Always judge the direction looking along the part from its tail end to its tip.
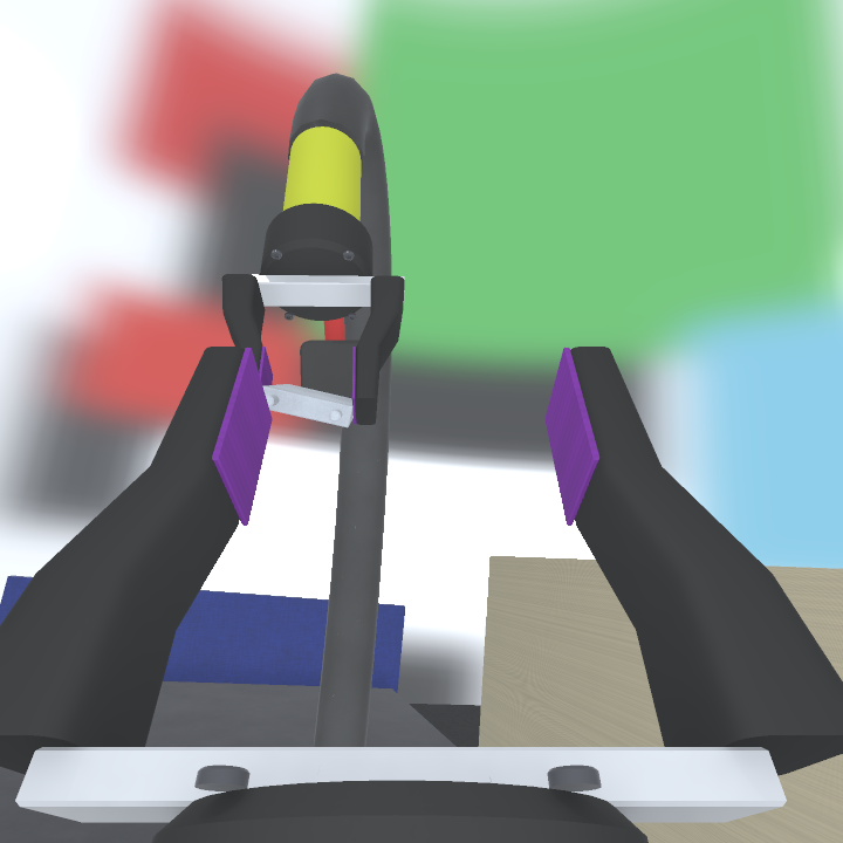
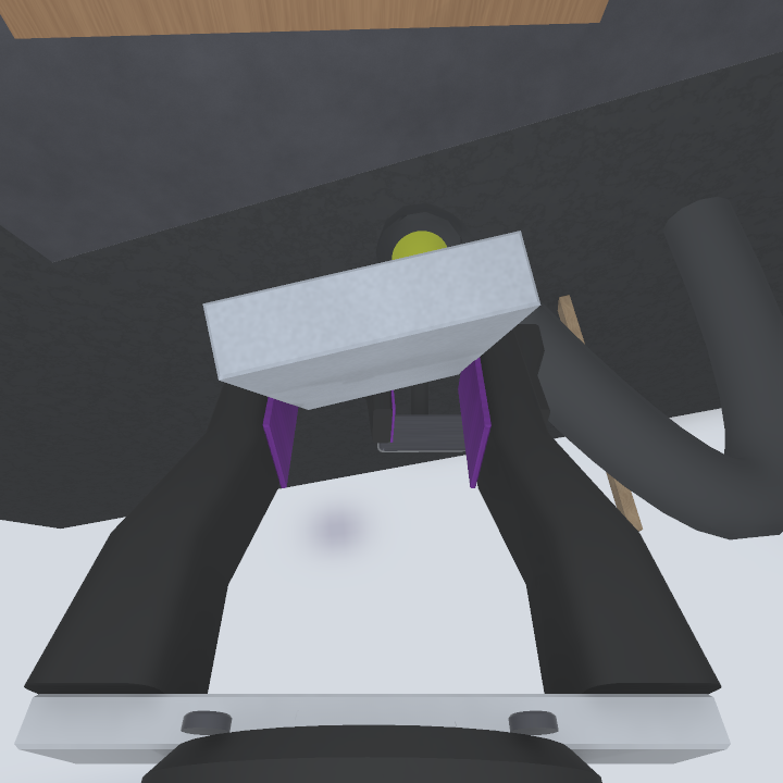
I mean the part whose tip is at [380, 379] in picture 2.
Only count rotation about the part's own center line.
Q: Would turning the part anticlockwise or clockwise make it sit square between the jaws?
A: Clockwise
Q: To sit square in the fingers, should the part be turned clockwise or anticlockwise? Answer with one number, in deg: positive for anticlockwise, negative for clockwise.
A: -13
